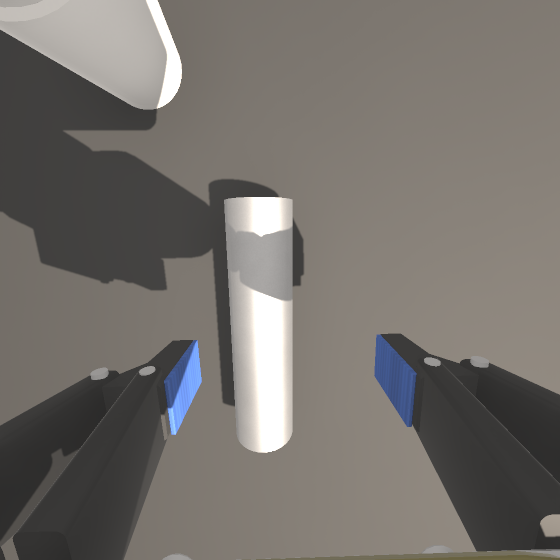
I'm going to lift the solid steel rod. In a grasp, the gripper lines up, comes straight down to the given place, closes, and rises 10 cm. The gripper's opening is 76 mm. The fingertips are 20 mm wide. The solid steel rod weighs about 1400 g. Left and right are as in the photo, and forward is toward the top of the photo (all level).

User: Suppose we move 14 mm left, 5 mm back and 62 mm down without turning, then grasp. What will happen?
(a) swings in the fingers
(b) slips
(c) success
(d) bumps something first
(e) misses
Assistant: c

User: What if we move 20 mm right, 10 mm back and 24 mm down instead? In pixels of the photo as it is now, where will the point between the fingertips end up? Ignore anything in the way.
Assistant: (323, 352)

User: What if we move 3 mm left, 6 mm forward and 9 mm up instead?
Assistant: (280, 356)

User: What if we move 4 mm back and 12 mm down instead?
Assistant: (286, 354)

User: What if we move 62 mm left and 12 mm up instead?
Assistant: (127, 375)

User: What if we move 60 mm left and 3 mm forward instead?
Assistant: (147, 351)

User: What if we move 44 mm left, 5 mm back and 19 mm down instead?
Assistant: (199, 349)

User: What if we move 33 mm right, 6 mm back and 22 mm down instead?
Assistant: (349, 346)

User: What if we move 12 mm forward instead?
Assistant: (287, 332)
